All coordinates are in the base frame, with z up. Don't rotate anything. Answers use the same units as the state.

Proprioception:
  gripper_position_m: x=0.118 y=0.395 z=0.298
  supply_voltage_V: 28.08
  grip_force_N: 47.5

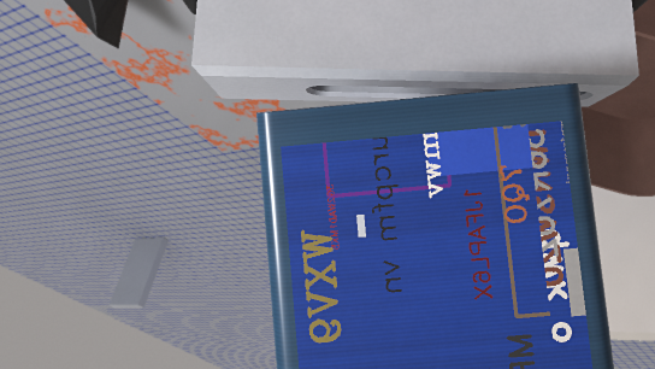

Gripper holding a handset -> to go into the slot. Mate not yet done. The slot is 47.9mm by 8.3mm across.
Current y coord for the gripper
0.395 m

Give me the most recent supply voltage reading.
28.08 V
